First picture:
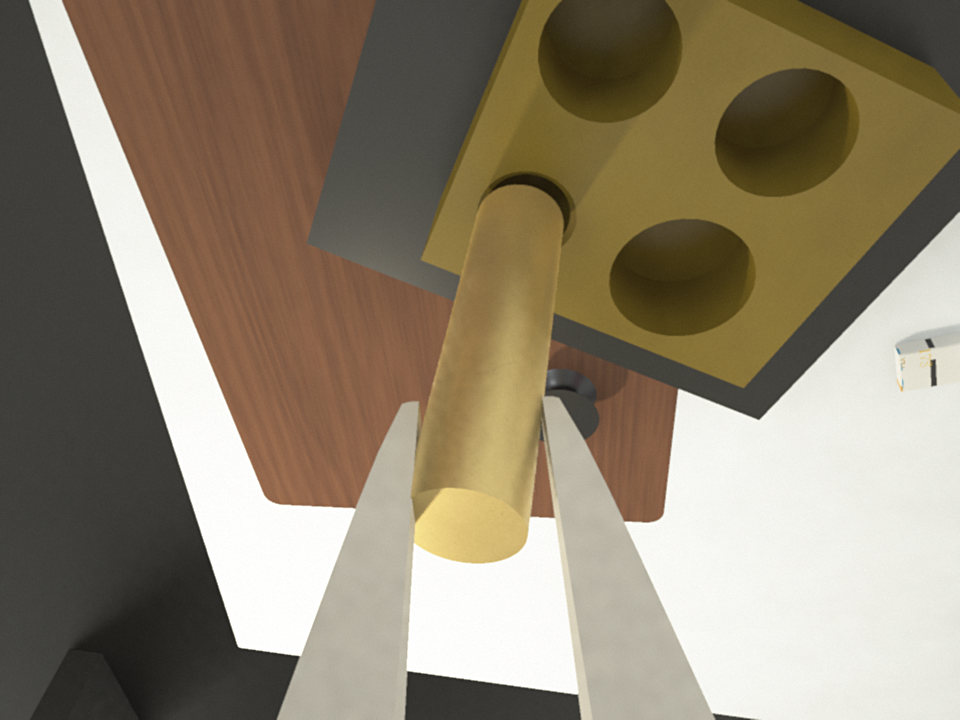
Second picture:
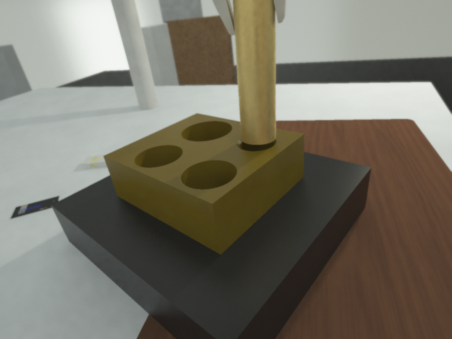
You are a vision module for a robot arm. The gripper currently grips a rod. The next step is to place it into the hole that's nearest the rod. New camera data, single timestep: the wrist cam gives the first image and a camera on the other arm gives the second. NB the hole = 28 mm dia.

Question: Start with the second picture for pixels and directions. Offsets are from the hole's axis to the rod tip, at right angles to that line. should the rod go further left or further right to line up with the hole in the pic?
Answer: further left

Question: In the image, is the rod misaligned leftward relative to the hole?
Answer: No

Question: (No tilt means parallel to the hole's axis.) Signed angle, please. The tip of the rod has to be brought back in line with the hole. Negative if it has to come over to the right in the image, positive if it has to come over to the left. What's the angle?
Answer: -1.7°

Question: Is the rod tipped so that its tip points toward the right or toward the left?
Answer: Its tip points toward the left.

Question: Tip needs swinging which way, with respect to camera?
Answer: Away from the camera.
